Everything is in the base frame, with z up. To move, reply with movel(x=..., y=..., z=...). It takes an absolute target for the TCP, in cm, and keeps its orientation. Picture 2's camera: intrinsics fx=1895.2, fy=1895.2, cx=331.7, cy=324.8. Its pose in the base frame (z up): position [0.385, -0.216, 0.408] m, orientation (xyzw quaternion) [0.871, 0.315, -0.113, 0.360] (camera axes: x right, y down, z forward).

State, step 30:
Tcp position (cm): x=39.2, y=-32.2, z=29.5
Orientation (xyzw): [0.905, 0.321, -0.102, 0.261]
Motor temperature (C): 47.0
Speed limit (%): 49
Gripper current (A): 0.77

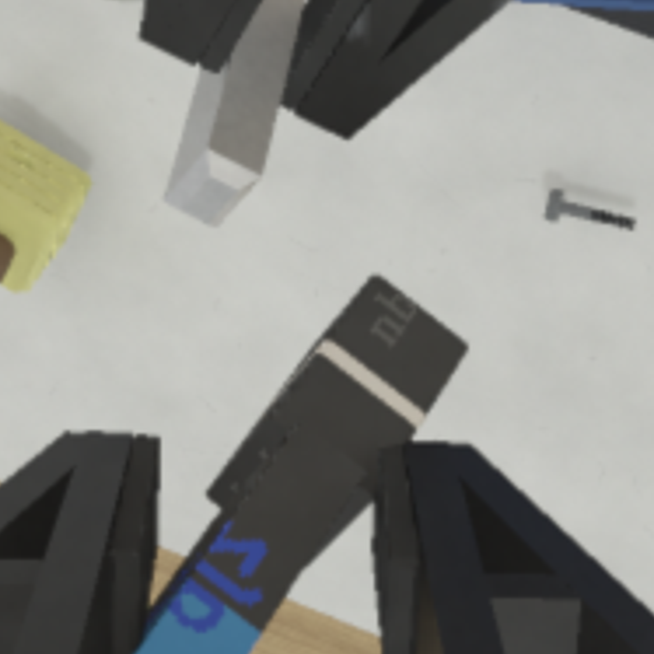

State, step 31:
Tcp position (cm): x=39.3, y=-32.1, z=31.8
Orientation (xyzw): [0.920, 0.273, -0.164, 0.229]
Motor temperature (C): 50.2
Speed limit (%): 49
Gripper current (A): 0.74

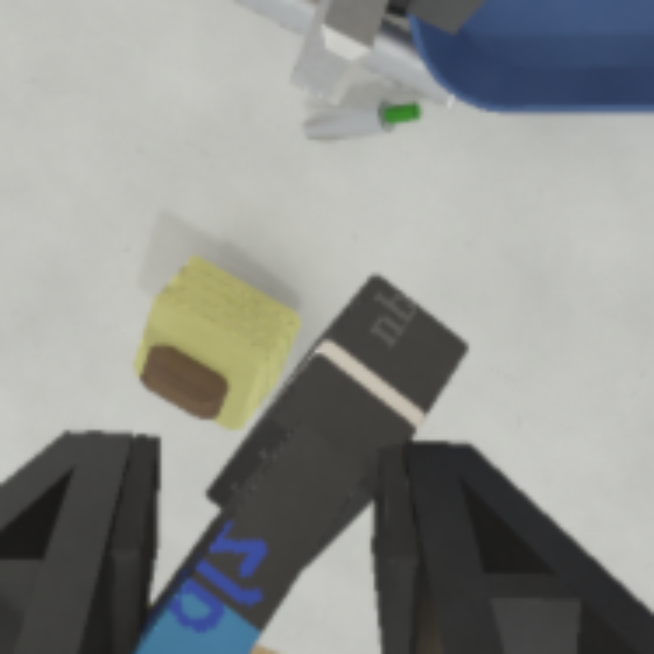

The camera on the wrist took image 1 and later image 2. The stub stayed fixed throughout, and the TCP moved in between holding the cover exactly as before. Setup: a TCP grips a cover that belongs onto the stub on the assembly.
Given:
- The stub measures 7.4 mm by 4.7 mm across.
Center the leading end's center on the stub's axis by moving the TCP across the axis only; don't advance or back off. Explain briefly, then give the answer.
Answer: Now at x=39.3, y=-32.1, z=31.8
Move by x=-1.2, y=0.1, z=0.3
x: 39.3 - 1.2 = 38.1
y: -32.1 + 0.1 = -32.0
z: 31.8 + 0.3 = 32.1
Answer: movel(x=38.1, y=-32.0, z=32.1)
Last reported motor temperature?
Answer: 50.2 C
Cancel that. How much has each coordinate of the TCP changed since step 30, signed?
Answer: x=0.1, y=0.1, z=2.3
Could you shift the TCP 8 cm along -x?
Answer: movel(x=31.3, y=-32.1, z=31.8)
